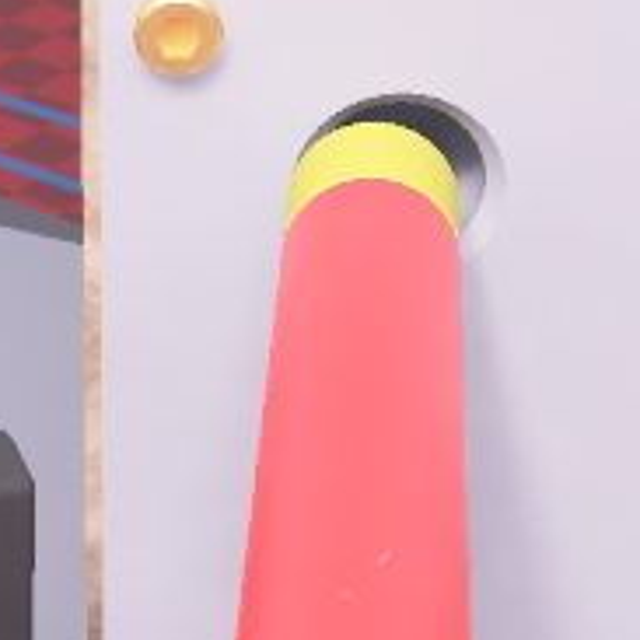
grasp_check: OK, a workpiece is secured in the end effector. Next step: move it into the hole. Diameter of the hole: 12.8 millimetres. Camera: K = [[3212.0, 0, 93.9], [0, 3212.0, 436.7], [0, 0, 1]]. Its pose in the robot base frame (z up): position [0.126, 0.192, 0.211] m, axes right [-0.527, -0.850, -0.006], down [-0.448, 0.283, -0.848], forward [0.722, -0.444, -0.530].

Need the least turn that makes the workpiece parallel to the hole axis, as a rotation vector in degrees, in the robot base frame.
[-5, -7, 4]
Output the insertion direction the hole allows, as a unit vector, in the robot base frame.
[0.84, -0.55, 0.00]
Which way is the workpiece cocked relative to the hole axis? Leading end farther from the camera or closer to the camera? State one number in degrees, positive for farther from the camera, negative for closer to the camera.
9.0
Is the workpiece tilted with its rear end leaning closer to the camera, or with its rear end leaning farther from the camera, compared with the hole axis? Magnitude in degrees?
9.0° closer
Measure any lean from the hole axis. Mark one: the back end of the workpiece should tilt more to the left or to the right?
right
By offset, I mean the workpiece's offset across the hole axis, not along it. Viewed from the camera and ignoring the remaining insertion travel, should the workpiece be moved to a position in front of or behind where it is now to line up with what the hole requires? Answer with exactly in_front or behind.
behind
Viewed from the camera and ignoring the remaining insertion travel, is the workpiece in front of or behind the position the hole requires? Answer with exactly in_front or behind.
in_front
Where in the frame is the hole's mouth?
(398, 190)
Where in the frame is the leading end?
(373, 199)
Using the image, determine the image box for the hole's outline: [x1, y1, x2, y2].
[309, 111, 487, 267]
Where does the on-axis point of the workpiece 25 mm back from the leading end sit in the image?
(367, 327)
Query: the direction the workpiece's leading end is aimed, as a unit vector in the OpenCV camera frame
[0.09, -0.40, 0.91]
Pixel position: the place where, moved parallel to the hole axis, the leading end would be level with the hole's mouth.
(371, 185)
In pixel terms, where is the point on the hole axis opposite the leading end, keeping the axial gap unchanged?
(400, 204)
